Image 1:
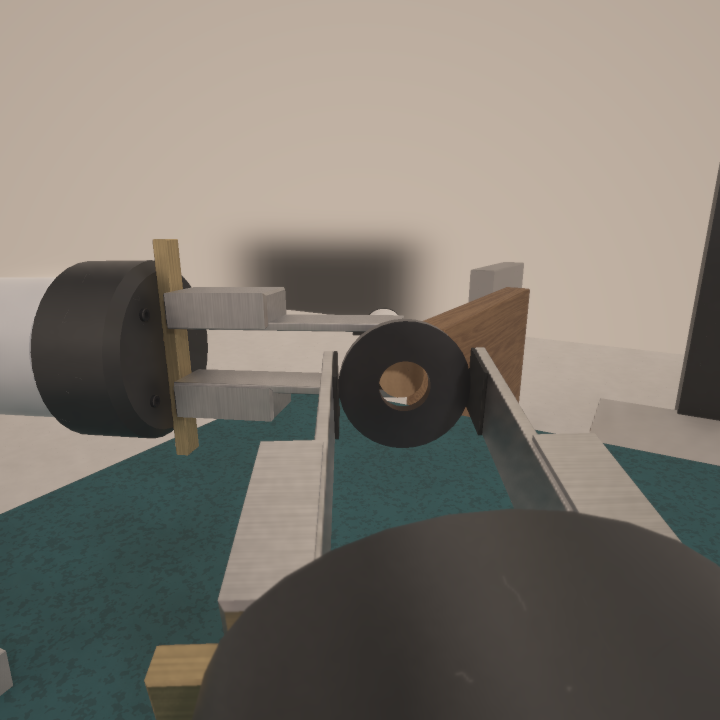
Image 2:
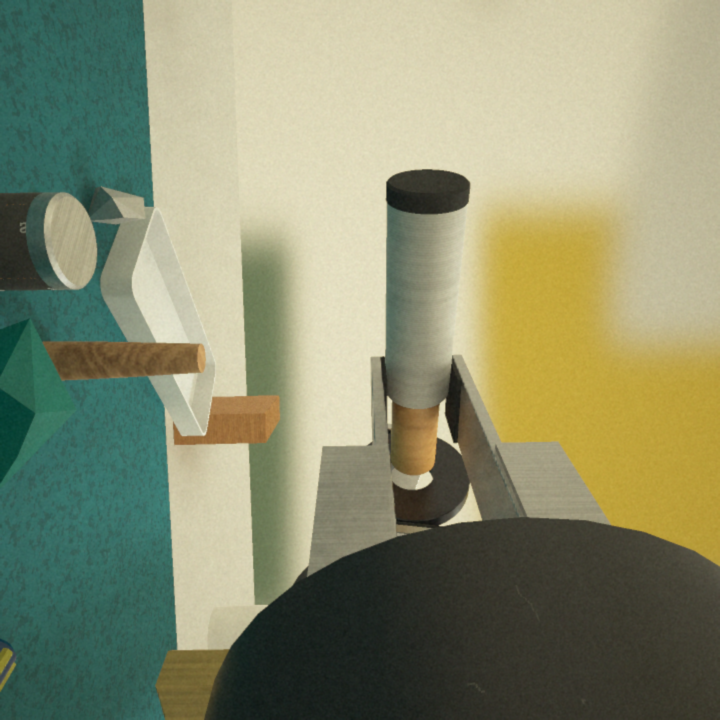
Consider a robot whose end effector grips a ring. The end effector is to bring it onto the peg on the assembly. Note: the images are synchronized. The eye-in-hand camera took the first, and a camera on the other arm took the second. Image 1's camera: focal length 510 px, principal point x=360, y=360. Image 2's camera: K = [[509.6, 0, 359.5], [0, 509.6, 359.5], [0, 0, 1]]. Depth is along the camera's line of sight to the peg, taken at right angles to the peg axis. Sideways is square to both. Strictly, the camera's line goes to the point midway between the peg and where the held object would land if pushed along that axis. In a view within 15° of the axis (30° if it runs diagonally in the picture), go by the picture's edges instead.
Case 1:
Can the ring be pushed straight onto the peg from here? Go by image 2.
Yes. It's lined up and straight, so push it straight on.
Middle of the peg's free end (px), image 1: x=401, y=376
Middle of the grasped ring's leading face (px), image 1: x=403, y=382
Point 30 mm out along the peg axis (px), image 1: x=412, y=406
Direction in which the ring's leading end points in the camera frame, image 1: [-0.02, -0.24, 0.97]
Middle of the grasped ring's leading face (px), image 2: x=411, y=471
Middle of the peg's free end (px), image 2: x=412, y=458
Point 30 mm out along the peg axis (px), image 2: x=409, y=515
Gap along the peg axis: 6 mm
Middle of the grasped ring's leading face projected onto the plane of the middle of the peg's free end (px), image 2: x=411, y=458
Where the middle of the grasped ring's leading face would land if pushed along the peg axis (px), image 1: x=401, y=376
